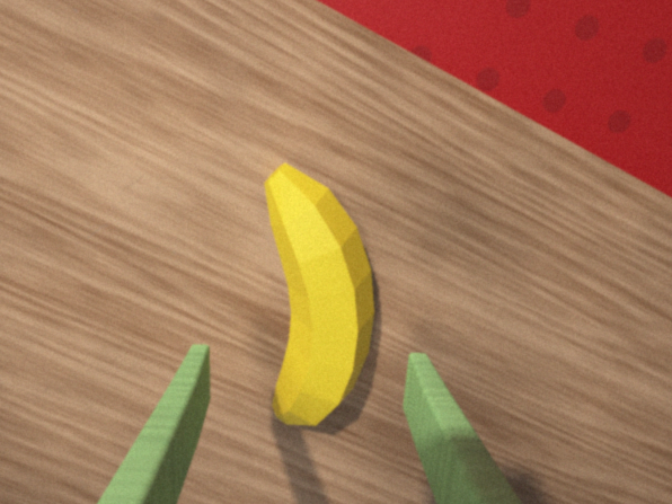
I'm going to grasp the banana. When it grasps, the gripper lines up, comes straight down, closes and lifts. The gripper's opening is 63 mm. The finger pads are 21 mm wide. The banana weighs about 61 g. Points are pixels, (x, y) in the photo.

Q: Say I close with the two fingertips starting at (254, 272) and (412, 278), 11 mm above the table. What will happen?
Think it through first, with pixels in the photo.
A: Way in: clear.
The fingers overlap it by 17 mm from their tips.
Width at the pads: 36 mm
Once gripped, the pads press on it about 5° from head-on.
Weight: about 61 g
Center of mass: (320, 311), 16 mm horizontally from the middle of where it's gripped
The pads can hold that.
Answer: It's held firmly, and lifts cleanly.
